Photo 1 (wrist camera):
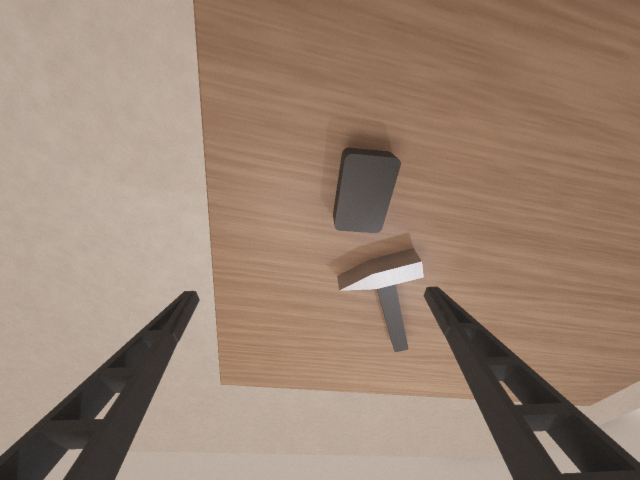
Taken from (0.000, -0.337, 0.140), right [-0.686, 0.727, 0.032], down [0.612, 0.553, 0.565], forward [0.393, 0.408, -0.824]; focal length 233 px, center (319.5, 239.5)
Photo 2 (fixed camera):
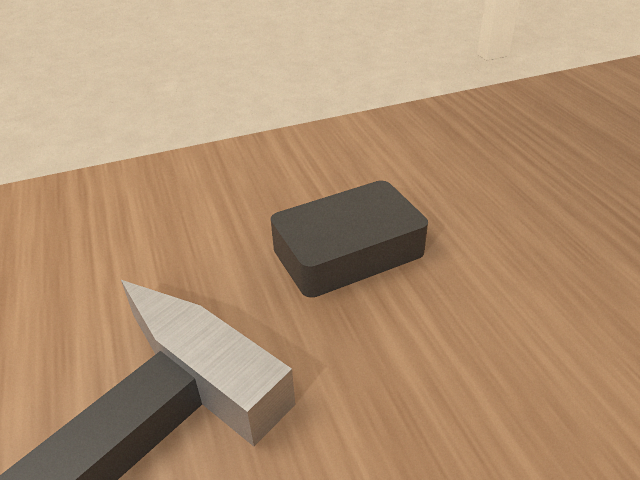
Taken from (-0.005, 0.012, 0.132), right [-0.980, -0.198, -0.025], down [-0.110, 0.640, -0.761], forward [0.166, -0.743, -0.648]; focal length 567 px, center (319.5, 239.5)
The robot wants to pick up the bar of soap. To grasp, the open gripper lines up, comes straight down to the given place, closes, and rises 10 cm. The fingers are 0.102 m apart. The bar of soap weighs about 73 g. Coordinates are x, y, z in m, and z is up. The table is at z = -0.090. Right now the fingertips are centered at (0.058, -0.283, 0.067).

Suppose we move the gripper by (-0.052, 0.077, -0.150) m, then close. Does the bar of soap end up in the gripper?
No.

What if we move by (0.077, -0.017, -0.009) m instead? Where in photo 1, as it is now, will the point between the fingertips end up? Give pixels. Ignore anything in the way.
(201, 337)

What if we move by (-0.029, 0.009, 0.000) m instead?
(376, 267)

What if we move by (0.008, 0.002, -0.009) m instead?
(305, 288)

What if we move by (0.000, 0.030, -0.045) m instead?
(346, 262)

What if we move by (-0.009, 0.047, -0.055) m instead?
(369, 259)

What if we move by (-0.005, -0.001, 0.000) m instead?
(319, 286)

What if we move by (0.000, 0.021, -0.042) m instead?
(336, 257)
